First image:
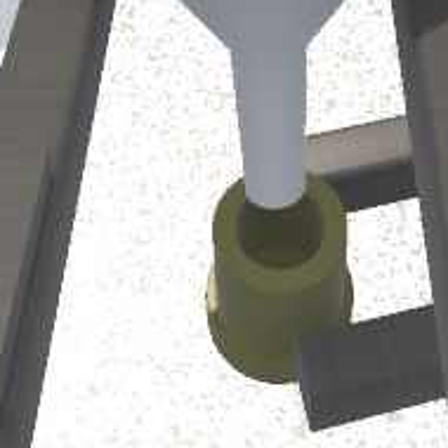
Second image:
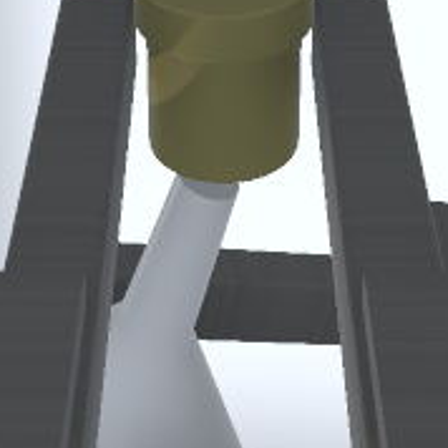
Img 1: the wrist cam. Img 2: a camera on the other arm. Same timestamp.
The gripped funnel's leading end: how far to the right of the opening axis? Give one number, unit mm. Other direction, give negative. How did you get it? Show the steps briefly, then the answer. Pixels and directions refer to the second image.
Leading end at (208, 178), opening at (224, 135)
Gap along the axis ≈ 6.8 mm
Pushed straight in, it lands at (208, 134)
Its miss has a component of 15.4 px to the left
Scale that way ≈ 7.91 px/mm
Offset = 15.4 / 7.91 = 1.9 mm
=> -1.9
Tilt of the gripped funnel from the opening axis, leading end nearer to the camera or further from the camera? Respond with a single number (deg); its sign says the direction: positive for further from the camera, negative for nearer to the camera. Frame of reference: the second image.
2
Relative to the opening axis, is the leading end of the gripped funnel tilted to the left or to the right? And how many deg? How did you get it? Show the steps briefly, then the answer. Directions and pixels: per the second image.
Leading end at (208, 178)
30 mm back along its center line: (142, 355)
If it were straight, that would be at (209, 358)
The difference has a component of 66.5 px to the left
At about 7.33 px/mm, that's 66.5 / 7.33 = 9.1 mm
Its rear end leans asin(9.1 / 30) = 18° that way, so its leading end points to the right
=> 18° right
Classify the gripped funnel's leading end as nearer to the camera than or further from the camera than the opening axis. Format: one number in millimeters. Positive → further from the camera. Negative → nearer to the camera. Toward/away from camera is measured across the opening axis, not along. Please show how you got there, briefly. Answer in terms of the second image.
The second image: leading end at (208, 178), opening at (224, 135)
The first image: leading end at (275, 187), opening at (280, 226)
Let g be the gap along the axis, d the offset away from the second image's camera, and s the offset to the right in the second image
s ≈ -2.0 mm
In the second image it looks 5.4 mm out along the axis: 0.81 g - 0.59 d = 5.4
In the first image it looks -0.7 mm across the axis (right is positive): -0.97 d + 0.24 s = -0.7
Solving: g = 6.8 mm, d = 0.2 mm
=> 0.2
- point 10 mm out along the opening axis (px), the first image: (280, 186)
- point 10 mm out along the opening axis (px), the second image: (224, 200)
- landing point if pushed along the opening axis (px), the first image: (275, 214)
